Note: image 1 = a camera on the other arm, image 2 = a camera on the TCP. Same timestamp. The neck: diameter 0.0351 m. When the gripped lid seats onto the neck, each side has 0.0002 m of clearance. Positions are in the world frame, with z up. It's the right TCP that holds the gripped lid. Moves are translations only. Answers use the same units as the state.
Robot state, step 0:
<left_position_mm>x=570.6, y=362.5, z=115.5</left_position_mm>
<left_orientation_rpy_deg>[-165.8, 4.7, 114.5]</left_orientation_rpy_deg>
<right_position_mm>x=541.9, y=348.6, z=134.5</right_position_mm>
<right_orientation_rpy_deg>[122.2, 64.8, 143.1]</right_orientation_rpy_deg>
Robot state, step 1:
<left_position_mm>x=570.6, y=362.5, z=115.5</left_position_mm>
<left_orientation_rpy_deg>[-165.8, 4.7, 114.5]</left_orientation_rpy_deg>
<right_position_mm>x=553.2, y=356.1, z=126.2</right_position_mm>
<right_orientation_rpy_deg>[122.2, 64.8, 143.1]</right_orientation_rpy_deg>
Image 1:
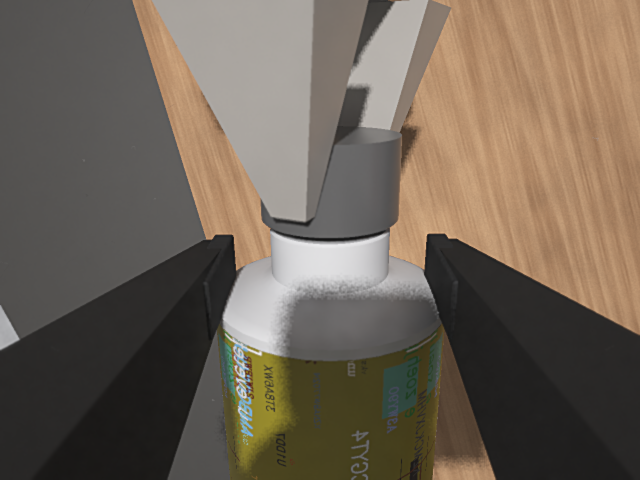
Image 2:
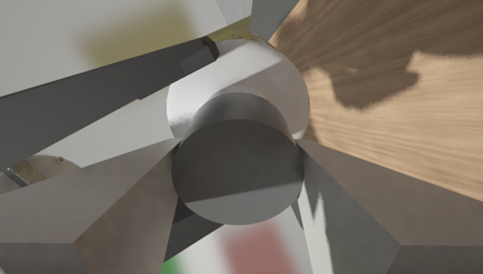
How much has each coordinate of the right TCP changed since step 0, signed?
x=11.3, y=7.5, z=-8.3
